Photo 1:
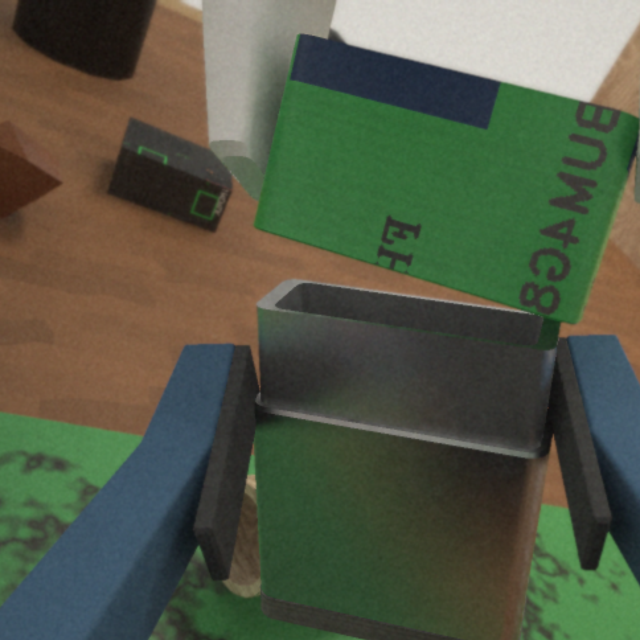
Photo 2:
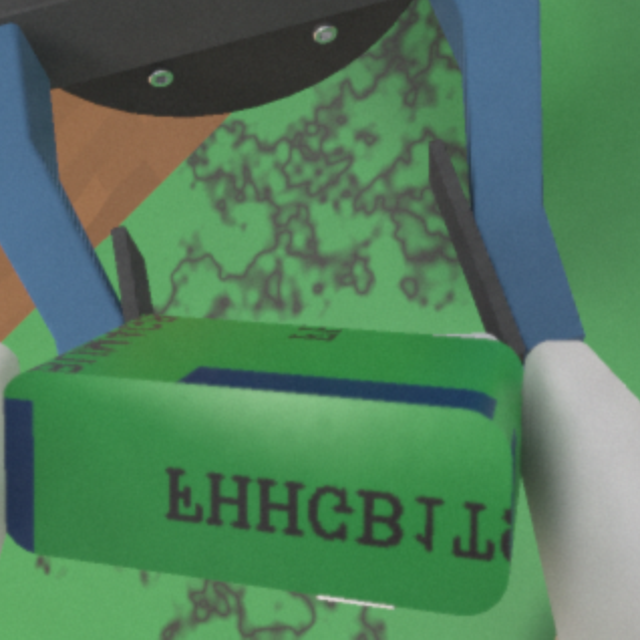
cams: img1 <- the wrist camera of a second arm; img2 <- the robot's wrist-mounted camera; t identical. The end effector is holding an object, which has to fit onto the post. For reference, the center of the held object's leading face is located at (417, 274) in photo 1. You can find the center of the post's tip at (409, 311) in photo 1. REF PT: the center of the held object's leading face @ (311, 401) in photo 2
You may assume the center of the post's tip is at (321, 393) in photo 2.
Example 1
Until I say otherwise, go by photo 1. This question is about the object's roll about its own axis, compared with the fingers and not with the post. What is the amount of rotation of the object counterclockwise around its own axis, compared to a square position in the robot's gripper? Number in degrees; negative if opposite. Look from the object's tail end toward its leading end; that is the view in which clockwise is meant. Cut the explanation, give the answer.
-1

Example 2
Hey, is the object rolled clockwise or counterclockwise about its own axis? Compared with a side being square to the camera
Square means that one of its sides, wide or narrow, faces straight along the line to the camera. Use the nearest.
Clockwise

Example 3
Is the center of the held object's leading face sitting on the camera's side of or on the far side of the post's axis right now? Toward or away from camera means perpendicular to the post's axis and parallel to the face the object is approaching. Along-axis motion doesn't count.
Far side

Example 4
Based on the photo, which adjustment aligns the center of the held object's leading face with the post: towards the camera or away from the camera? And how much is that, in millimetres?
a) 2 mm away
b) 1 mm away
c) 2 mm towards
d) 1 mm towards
d

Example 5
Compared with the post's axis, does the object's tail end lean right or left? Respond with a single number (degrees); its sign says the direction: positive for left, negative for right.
-12

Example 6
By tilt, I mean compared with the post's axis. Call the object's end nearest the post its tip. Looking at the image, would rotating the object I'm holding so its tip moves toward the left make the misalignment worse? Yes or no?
Yes

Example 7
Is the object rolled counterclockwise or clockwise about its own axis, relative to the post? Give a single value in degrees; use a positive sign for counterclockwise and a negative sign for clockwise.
-5

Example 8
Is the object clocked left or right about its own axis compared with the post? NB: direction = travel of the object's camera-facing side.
Left

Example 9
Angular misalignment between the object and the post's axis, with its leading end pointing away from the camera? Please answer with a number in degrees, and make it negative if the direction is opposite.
-16

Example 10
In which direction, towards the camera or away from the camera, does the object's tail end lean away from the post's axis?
Away

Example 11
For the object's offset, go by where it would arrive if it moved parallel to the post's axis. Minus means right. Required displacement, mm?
1 mm

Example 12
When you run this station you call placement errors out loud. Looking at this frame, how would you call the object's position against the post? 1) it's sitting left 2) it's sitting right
2
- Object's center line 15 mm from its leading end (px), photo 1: (446, 173)
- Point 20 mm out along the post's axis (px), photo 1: (417, 176)
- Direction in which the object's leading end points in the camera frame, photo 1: [-0.27, 0.94, 0.21]
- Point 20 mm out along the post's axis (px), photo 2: (302, 386)
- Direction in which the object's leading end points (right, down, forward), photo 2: [0.25, -0.05, 0.97]
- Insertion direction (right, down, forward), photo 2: [0.11, 0.26, 0.96]
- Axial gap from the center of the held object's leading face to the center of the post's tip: 6 mm
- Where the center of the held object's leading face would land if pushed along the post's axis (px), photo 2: (316, 402)
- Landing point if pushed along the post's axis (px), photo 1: (415, 309)

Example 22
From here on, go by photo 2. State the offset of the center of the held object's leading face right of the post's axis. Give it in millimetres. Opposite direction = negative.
-1

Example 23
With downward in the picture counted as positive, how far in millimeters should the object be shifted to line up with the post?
-1 mm

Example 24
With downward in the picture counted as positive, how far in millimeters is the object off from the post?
+1 mm
